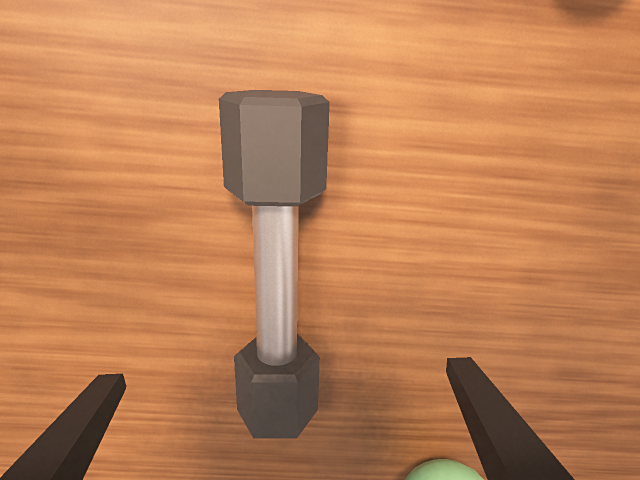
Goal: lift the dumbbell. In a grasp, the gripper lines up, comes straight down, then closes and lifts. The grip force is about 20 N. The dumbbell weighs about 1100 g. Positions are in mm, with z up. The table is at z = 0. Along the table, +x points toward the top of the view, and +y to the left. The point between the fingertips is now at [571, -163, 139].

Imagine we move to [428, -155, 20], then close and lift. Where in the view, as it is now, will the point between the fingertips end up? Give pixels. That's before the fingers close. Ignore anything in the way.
[288, 422]

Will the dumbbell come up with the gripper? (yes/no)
no
